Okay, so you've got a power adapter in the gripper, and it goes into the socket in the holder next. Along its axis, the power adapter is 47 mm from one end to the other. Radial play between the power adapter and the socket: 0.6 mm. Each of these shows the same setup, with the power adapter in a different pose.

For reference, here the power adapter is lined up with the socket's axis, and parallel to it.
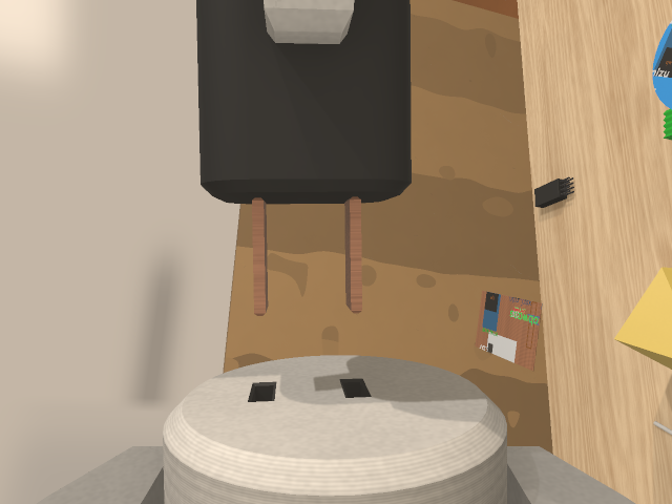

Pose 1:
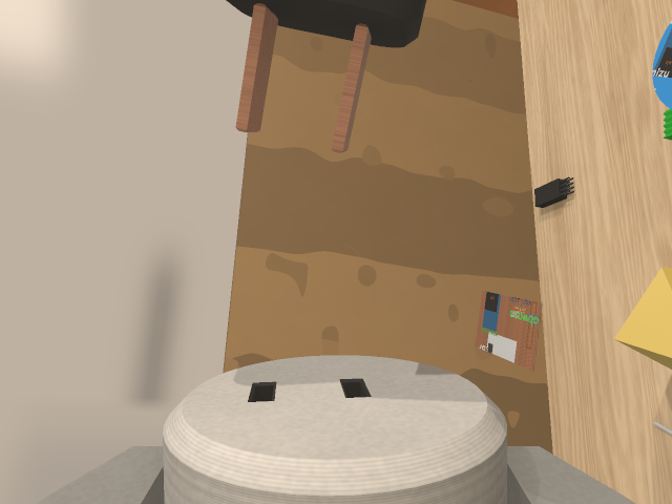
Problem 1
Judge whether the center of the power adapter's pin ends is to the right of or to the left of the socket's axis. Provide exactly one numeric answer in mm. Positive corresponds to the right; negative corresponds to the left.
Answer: -1.6
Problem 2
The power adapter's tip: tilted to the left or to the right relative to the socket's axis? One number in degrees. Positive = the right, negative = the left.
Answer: -11.5
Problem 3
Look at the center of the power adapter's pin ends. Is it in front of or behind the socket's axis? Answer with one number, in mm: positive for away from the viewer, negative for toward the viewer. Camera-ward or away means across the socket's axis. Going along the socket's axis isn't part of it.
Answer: -0.8
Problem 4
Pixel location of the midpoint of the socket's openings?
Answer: [309, 389]
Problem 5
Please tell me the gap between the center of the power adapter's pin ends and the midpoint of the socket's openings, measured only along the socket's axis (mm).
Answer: 33.9

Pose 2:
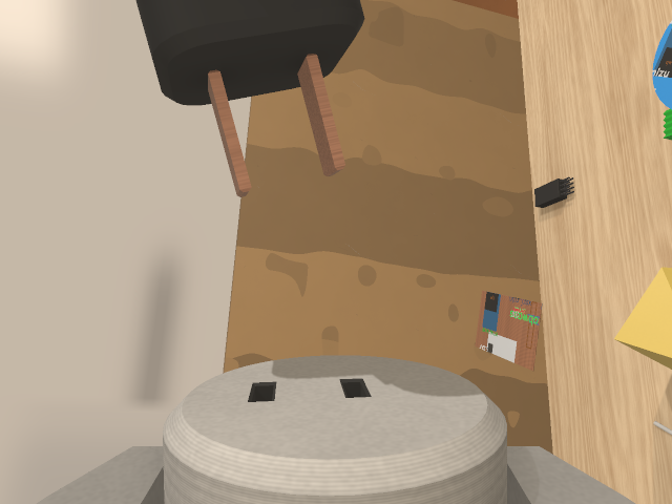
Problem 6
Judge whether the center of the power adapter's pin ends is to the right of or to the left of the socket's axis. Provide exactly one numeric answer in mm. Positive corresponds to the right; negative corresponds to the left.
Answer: -2.0
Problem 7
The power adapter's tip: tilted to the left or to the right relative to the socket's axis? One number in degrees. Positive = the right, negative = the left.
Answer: 14.0
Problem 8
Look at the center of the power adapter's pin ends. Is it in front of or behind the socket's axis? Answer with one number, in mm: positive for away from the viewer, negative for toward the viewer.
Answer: -0.8
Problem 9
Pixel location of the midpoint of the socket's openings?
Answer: [309, 389]
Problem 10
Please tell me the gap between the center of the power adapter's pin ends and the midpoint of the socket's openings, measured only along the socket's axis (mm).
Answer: 28.4
